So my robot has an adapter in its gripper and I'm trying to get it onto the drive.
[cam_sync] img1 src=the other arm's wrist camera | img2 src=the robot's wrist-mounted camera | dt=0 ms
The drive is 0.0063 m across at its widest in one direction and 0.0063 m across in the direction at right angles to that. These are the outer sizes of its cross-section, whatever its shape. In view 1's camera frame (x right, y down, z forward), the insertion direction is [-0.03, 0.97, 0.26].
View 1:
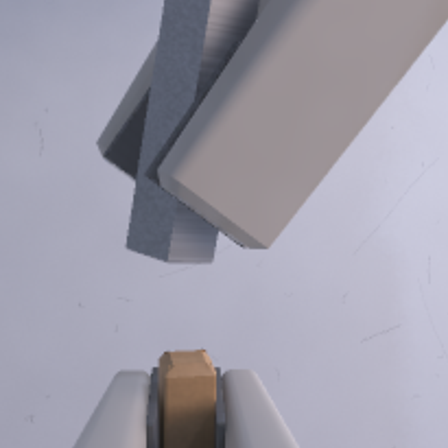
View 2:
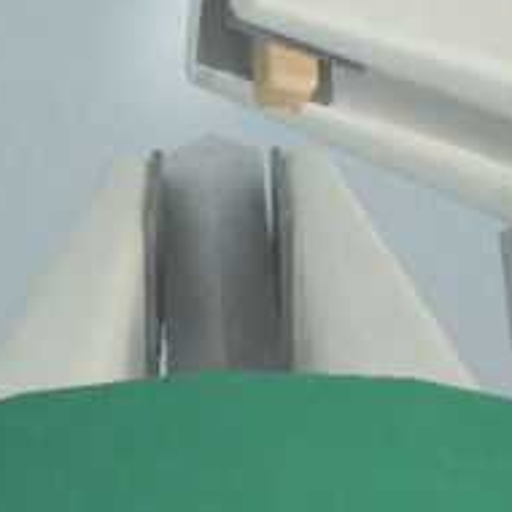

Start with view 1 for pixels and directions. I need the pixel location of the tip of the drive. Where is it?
(187, 356)
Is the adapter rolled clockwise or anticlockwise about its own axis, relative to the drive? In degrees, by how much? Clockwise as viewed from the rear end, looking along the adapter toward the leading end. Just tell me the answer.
Anticlockwise, 18 degrees
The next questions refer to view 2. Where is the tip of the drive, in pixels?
(286, 99)
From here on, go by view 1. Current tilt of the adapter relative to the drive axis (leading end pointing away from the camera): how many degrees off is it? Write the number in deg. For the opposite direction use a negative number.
-2
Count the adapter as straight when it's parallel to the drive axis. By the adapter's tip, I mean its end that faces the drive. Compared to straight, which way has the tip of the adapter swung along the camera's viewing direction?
Toward the camera
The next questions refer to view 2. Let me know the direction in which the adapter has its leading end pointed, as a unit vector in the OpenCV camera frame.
[-0.11, -0.64, 0.76]
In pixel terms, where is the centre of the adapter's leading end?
(212, 169)
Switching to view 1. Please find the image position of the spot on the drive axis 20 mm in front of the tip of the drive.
(189, 197)
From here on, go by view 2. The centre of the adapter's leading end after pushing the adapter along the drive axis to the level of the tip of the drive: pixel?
(211, 91)
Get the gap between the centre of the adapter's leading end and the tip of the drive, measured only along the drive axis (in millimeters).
11 mm
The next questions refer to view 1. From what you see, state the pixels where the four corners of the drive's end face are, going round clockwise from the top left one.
(163, 349), (205, 347), (212, 364), (168, 366)
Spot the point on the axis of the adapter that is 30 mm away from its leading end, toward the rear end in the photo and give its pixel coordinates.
(210, 14)
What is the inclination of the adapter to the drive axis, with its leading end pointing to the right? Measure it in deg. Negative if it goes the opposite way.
-9
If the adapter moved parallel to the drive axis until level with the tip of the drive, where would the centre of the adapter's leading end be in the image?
(170, 330)
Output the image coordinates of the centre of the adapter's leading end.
(170, 250)
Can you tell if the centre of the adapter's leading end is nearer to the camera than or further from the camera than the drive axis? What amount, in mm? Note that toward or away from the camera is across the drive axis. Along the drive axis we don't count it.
Further, 9 mm
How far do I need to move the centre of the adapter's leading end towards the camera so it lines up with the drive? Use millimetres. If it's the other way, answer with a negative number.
9
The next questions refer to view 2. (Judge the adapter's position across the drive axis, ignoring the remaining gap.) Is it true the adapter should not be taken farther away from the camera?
No
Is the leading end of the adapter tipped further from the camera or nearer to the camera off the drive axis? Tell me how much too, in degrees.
Further, 8 degrees
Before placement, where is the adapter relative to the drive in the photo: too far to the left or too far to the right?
It's too far to the left.
